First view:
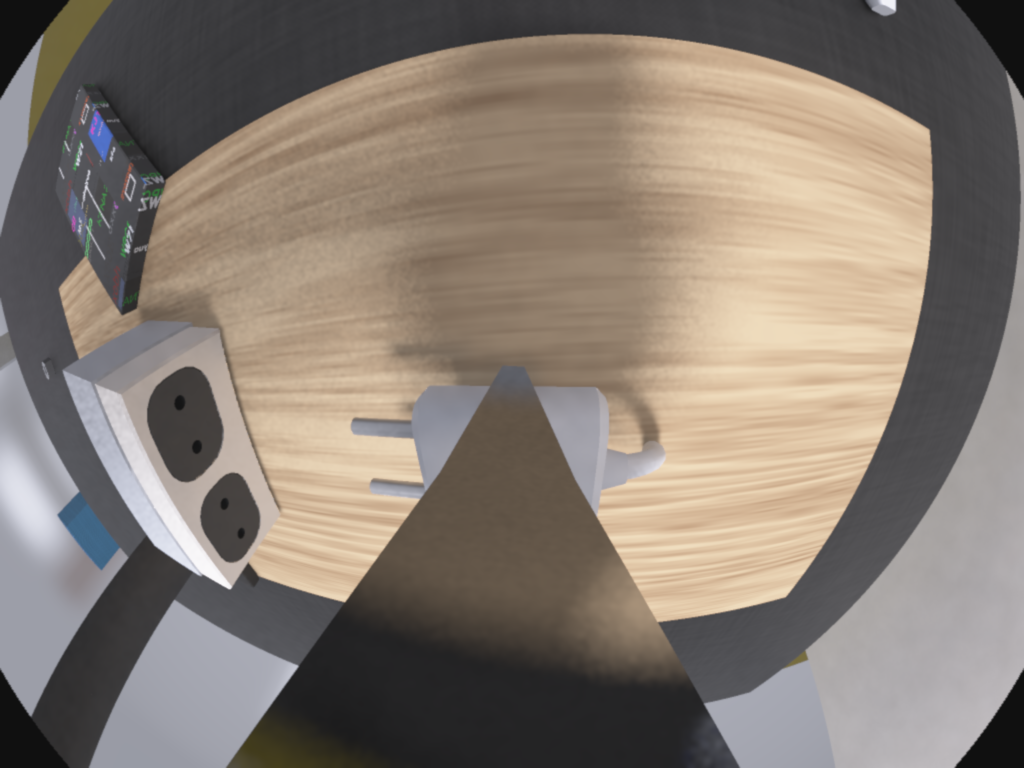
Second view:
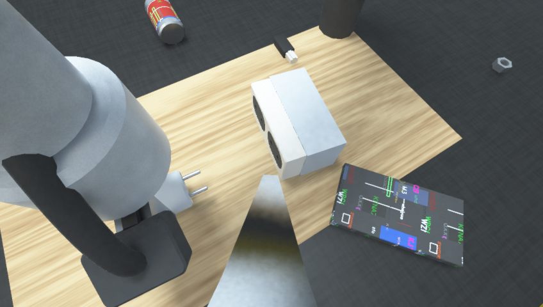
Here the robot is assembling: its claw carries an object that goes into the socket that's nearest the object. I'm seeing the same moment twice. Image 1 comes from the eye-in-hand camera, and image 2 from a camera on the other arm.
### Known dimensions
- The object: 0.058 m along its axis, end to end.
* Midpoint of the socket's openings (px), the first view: (188, 425)
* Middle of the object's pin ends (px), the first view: (363, 457)
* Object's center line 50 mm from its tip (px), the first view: (564, 468)
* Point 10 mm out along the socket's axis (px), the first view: (203, 430)
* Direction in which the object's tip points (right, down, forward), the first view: [-0.99, -0.01, 0.10]
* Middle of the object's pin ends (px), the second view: (203, 179)
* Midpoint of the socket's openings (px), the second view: (274, 150)
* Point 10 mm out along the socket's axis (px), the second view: (265, 152)
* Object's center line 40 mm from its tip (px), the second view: (164, 196)
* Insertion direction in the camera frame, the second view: [0.93, -0.31, 0.19]
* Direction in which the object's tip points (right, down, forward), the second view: [0.88, -0.41, 0.23]
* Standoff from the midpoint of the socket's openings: 78 mm
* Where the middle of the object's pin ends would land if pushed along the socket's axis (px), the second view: (276, 155)
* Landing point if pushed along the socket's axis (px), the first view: (182, 411)

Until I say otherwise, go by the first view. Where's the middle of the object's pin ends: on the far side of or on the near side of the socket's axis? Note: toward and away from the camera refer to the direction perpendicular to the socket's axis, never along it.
Near side

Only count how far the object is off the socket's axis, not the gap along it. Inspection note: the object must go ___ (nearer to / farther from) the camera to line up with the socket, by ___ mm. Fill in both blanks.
Farther from, 4 mm

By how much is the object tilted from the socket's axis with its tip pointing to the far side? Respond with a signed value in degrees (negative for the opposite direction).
4.6

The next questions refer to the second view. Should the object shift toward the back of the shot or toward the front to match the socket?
Toward the back

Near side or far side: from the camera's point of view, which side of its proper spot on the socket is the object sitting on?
Near side

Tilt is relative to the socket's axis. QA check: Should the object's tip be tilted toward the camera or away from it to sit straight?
The tip should be tilted 2.4° toward the camera.
